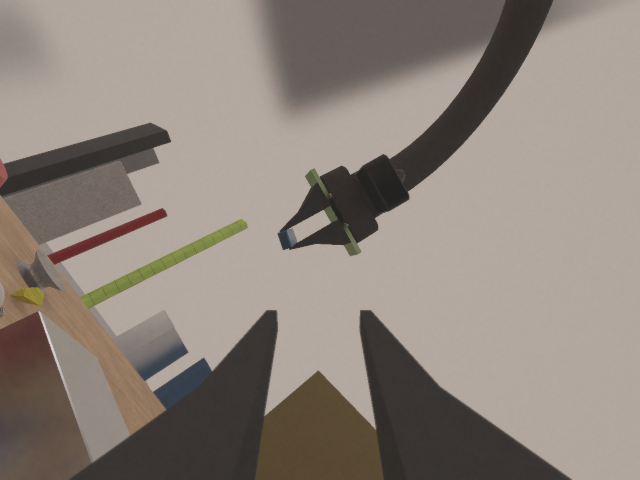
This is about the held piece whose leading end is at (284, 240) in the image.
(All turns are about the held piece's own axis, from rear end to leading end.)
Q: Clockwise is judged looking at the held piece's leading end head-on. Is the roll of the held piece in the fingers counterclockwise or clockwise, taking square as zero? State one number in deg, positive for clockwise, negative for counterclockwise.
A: 11

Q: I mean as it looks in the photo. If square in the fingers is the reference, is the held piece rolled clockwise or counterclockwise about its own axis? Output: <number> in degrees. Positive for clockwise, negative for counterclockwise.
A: 11

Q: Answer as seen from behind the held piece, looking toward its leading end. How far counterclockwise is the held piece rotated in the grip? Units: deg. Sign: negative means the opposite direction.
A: 11

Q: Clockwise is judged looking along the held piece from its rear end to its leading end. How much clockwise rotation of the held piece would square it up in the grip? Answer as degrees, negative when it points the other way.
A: 11
